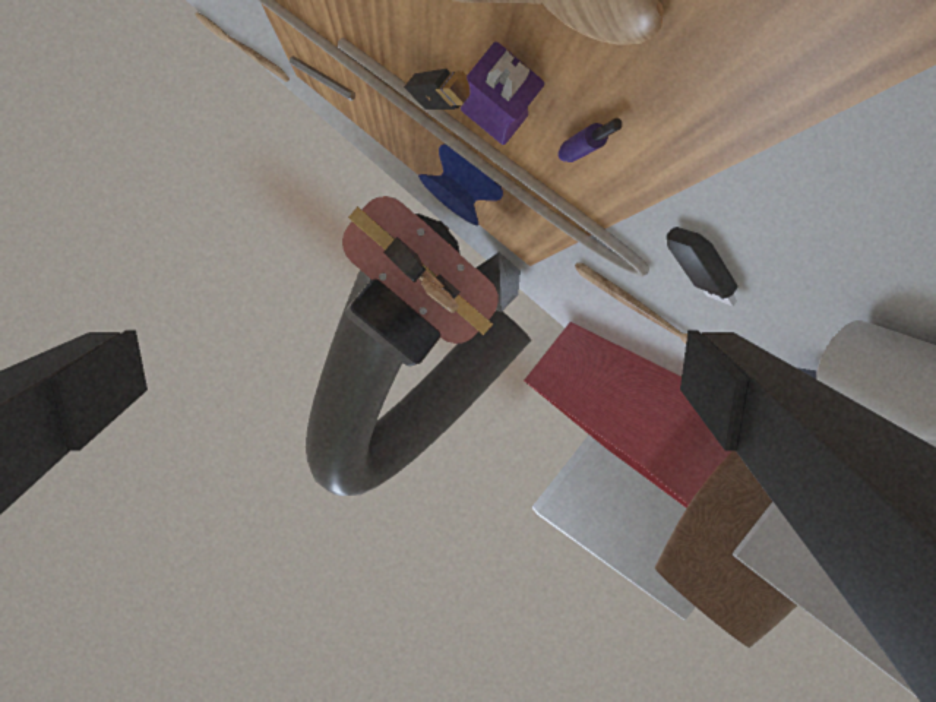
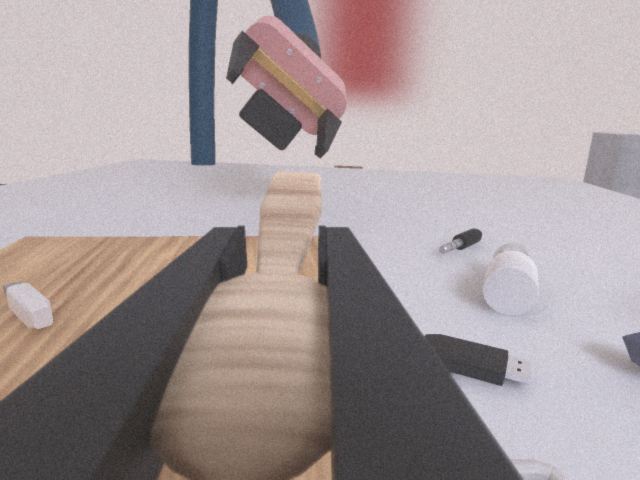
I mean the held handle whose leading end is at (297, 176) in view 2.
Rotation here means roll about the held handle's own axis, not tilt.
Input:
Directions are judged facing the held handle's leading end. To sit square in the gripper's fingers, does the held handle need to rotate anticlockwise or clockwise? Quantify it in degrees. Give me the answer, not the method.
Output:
3 degrees clockwise
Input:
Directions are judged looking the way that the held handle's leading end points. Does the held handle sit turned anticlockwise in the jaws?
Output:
no
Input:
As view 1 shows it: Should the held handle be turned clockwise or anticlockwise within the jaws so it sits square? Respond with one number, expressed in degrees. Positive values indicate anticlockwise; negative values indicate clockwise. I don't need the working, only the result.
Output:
-3
